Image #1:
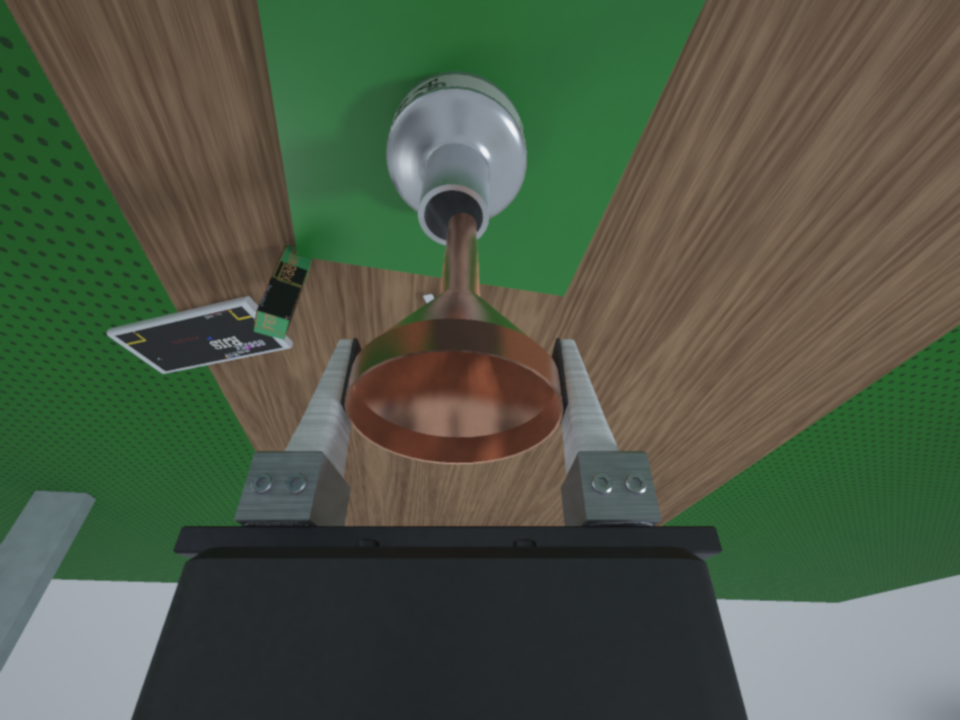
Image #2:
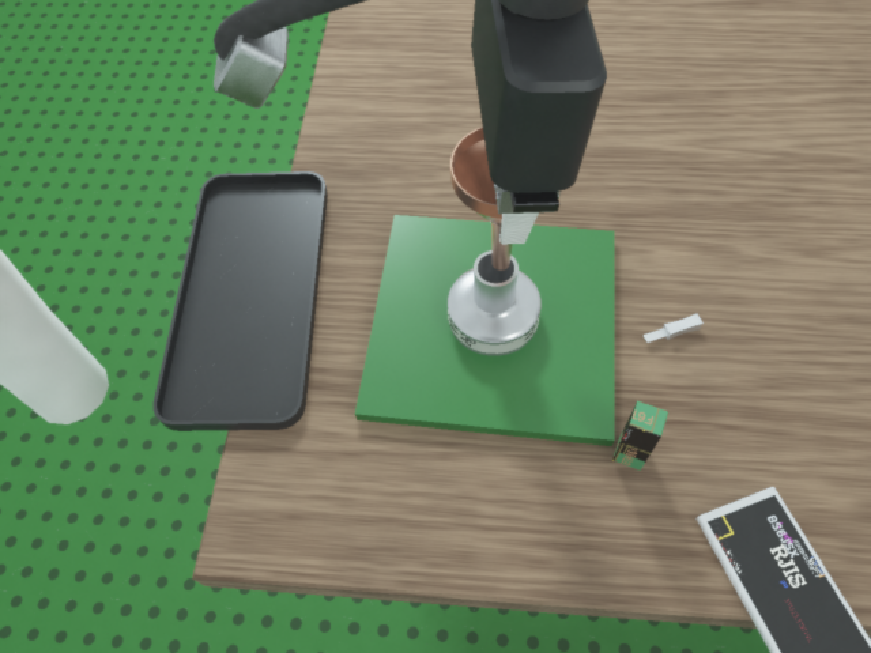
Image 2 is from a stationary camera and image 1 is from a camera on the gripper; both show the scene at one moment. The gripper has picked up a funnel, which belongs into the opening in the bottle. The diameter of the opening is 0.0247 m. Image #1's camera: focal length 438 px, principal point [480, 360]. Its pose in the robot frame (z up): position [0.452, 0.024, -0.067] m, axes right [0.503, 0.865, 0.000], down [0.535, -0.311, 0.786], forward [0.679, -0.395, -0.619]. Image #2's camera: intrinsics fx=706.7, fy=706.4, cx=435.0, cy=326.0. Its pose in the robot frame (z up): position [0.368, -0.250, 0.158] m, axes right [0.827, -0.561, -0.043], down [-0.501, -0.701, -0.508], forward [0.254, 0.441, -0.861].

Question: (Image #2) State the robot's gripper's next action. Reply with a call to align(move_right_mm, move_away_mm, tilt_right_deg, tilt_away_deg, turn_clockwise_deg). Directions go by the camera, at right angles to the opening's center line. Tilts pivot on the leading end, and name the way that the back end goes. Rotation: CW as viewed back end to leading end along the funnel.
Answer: align(-3.1, -4.1, 0, 0, 0)
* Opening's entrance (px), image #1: [453, 217]
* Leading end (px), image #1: [462, 225]
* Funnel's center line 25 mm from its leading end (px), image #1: [460, 263]
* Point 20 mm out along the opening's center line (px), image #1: [451, 247]
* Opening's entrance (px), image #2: [495, 268]
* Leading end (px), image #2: [501, 263]
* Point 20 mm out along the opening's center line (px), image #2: [496, 249]
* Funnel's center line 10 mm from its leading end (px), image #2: [501, 254]
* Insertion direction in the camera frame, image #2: [0.04, 0.51, 0.86]
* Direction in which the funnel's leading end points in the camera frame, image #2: [0.04, 0.51, 0.86]
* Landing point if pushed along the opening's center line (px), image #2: [501, 263]
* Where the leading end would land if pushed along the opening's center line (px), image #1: [462, 225]
